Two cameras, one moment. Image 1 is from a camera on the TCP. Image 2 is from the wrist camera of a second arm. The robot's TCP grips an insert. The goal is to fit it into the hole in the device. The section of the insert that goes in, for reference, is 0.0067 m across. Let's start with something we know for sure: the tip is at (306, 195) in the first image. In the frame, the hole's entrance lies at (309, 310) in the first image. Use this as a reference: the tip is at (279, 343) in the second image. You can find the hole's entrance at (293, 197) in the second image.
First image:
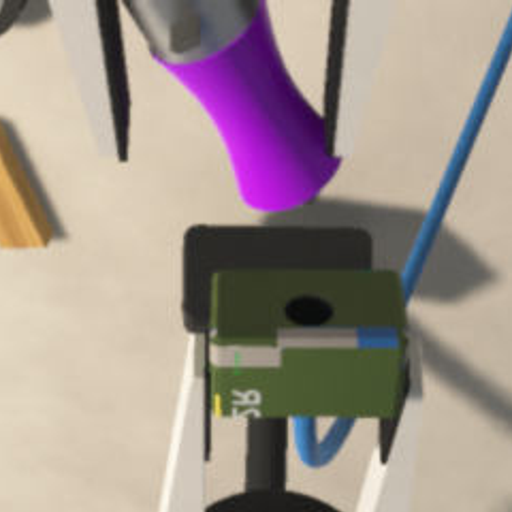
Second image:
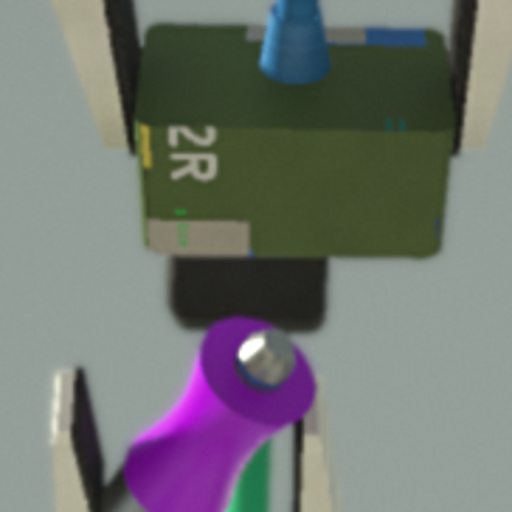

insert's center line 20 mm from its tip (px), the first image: (248, 92)
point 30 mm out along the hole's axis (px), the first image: (317, 142)
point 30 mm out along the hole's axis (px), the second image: (290, 402)
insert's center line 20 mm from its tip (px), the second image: (214, 430)
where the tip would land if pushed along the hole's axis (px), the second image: (280, 178)
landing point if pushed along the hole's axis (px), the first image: (300, 324)
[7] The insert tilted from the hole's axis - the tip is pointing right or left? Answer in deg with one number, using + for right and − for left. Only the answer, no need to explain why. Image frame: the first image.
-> 24.2
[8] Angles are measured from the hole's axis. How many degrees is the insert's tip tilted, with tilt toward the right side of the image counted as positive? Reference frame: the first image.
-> 24.2°
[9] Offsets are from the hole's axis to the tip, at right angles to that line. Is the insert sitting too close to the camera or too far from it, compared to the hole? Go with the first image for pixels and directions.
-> Too close
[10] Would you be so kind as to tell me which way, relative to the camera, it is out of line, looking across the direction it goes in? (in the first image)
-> Toward the camera
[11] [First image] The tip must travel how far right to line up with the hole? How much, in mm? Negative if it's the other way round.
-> 1.2
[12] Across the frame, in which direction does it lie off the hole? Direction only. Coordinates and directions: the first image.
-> left
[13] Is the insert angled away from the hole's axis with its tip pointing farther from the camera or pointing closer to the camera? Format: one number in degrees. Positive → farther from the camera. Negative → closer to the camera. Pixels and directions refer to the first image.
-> 12.6
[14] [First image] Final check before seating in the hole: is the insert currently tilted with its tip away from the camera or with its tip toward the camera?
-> It is tilted with its tip 12.6° away from the camera.
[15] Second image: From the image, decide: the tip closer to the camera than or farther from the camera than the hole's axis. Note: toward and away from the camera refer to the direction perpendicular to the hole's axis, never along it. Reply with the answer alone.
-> farther
